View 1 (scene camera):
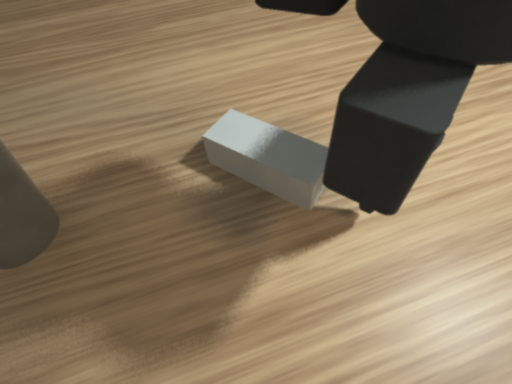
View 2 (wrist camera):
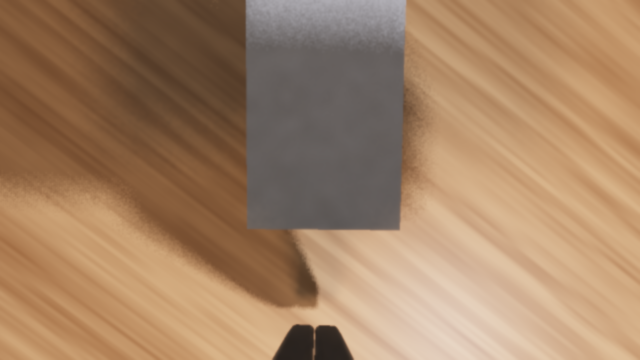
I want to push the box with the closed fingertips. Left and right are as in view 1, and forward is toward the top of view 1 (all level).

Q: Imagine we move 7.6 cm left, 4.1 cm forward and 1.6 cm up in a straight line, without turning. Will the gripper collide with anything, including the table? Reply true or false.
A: true
